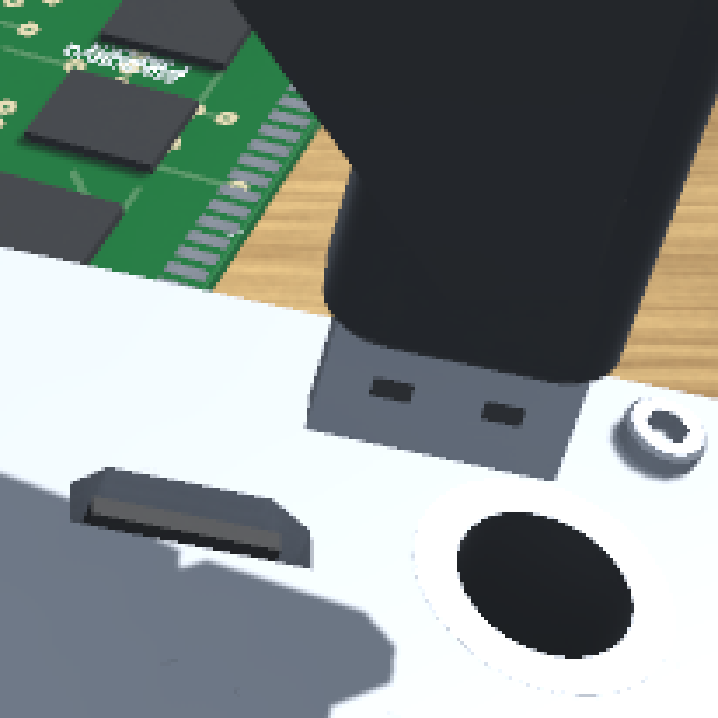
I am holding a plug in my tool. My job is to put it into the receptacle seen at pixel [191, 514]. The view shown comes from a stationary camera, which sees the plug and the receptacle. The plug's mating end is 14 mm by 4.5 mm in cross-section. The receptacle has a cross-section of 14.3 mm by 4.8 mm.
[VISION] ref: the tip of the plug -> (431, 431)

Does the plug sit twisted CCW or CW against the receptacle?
It sits twisted 7° CW.
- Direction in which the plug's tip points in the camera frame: [-0.20, 0.76, 0.62]
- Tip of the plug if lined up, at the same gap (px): (253, 374)
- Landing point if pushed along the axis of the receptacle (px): (363, 567)
